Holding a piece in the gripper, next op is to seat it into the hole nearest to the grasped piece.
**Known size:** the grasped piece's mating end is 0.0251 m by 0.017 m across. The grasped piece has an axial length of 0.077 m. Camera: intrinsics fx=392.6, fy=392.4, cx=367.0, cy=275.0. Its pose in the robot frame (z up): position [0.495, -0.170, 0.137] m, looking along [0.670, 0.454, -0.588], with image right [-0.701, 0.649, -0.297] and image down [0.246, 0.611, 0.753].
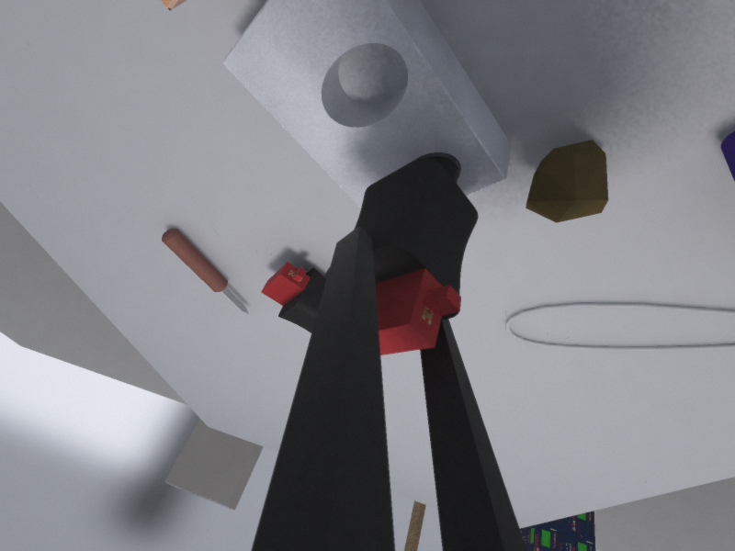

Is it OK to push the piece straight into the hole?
Yes. It's lined up and straight, so guide it straight in.

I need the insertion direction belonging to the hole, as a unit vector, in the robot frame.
[0.00, 0.00, -1.00]

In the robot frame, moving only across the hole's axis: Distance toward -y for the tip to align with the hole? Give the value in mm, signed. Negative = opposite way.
0.0

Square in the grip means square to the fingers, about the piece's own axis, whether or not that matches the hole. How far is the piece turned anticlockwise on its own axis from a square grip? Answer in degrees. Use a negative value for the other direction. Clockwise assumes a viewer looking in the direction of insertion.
0

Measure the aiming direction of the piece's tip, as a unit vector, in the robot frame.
[0.00, 0.00, -1.00]

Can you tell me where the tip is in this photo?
(429, 176)

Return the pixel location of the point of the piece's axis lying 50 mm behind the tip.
(397, 271)

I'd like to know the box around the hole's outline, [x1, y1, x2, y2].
[402, 152, 461, 195]

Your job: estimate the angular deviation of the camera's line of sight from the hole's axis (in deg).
38°

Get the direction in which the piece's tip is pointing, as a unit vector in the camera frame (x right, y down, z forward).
[0.30, -0.75, 0.59]

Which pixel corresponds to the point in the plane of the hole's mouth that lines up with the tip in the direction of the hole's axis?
(430, 175)
